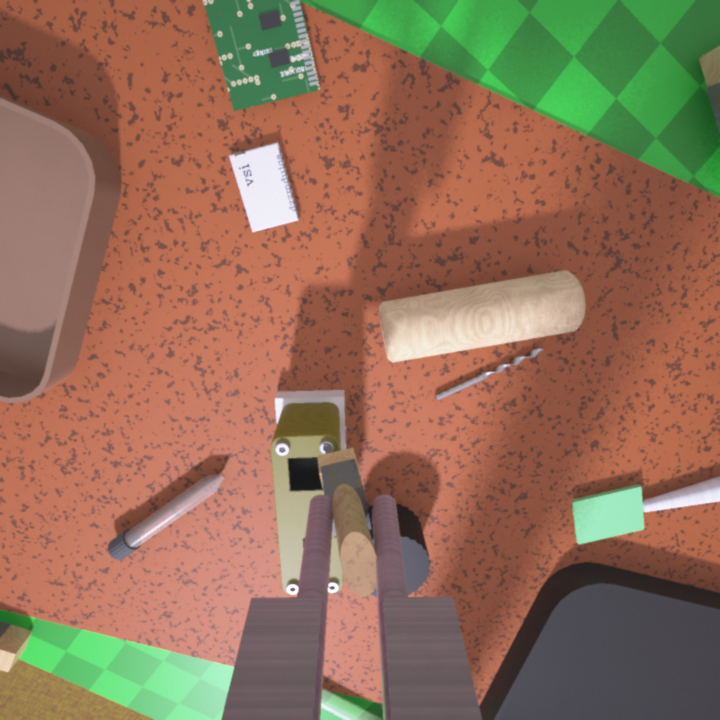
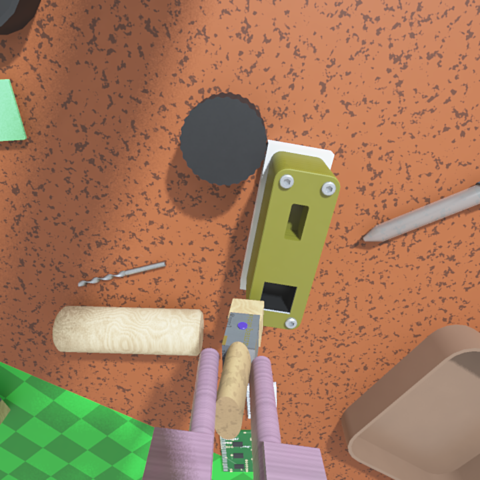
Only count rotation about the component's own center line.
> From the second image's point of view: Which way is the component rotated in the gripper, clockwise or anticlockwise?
anticlockwise

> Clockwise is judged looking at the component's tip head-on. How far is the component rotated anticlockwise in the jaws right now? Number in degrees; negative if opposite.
-11

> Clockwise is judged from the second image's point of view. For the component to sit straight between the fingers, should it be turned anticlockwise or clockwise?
clockwise
